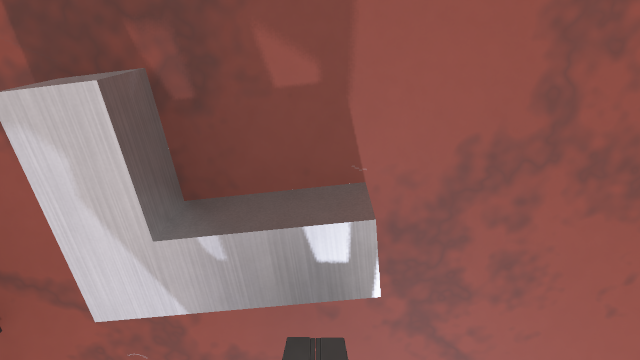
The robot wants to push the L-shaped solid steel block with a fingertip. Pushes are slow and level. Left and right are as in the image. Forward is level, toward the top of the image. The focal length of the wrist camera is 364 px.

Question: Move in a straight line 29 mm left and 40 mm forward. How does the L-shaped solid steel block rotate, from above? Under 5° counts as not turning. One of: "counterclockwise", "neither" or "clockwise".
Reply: neither
